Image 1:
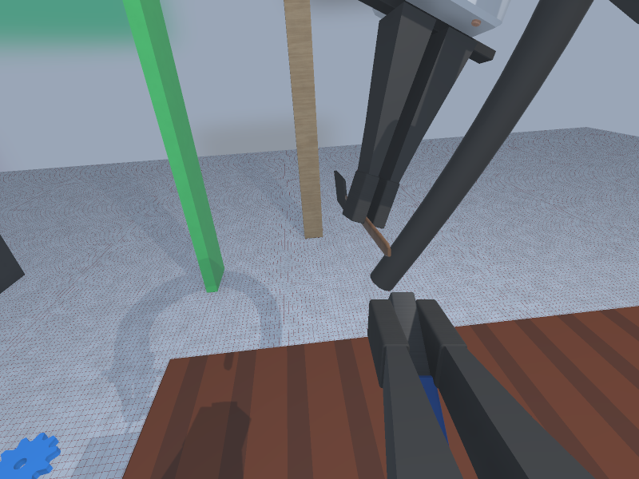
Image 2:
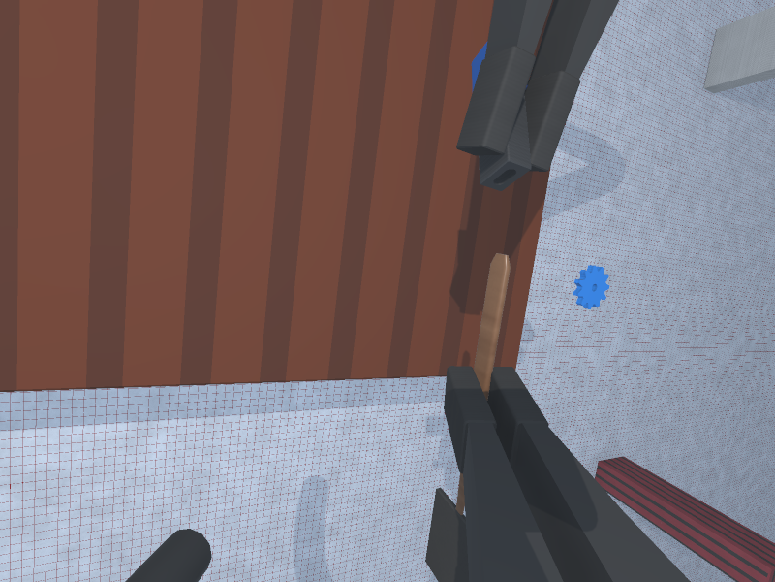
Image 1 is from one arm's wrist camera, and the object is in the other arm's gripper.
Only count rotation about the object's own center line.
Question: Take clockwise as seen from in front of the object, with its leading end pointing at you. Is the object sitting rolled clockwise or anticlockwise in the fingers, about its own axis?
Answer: anticlockwise
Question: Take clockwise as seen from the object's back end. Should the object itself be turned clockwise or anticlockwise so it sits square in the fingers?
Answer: anticlockwise
